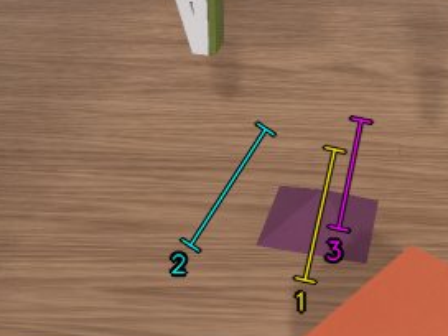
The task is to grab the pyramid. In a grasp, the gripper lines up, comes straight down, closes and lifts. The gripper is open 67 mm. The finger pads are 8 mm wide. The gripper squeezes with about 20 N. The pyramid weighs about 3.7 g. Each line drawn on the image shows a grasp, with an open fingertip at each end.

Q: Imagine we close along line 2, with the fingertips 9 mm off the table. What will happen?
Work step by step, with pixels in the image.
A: Open fingertips: [190, 245] and [265, 129]
Way in: clear.
Between the pads: nothing. They close 20 mm to the side of it.
Answer: The fingers miss it, and close on air.
